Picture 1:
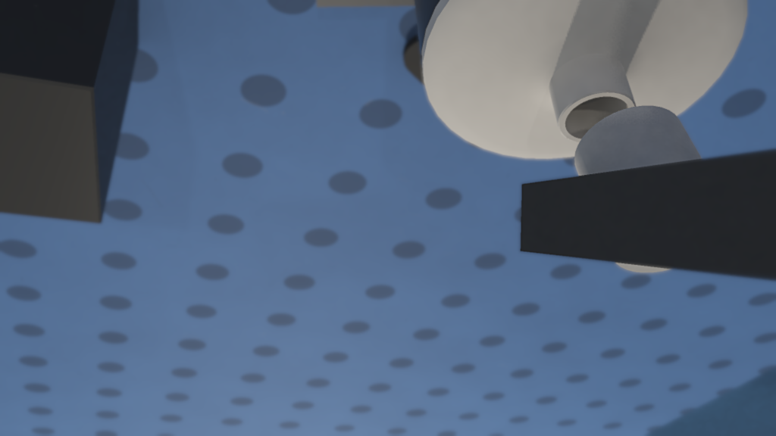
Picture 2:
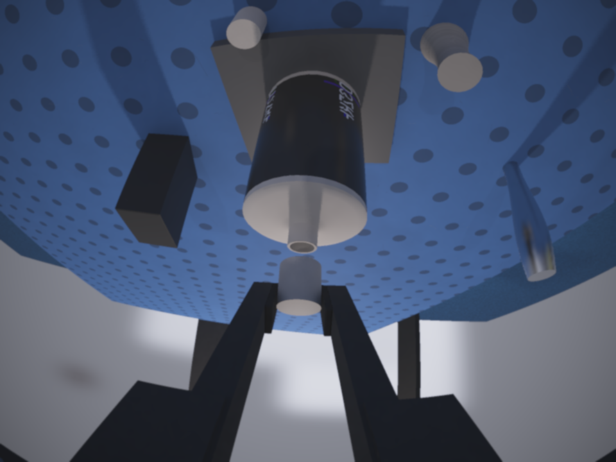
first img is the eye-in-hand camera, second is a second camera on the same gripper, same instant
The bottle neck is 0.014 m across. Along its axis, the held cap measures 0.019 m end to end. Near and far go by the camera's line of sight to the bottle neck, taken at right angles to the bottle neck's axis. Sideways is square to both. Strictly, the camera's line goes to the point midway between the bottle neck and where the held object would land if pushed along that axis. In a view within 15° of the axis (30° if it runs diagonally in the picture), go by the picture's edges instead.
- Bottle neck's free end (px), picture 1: (597, 118)
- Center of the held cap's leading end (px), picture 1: (627, 147)
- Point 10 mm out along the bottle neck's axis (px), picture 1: (609, 161)
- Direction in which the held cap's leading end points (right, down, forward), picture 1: [-0.11, -0.74, 0.66]
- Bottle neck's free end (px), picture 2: (302, 247)
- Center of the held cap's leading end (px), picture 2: (300, 266)
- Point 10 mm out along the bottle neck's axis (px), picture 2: (300, 267)
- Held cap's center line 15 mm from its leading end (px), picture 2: (299, 298)
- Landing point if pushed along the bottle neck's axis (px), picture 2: (302, 241)
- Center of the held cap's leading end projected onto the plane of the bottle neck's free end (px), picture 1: (611, 95)

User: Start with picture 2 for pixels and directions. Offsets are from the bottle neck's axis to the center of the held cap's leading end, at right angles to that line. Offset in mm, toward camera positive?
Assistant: 6.1 mm

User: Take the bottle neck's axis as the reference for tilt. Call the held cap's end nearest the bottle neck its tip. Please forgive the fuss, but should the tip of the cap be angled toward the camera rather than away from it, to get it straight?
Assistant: Yes

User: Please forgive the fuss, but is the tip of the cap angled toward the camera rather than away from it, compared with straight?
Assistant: No

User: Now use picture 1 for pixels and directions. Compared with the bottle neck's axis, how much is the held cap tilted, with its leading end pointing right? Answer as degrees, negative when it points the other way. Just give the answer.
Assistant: -6

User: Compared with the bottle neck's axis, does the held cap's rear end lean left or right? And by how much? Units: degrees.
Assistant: Right, 6°
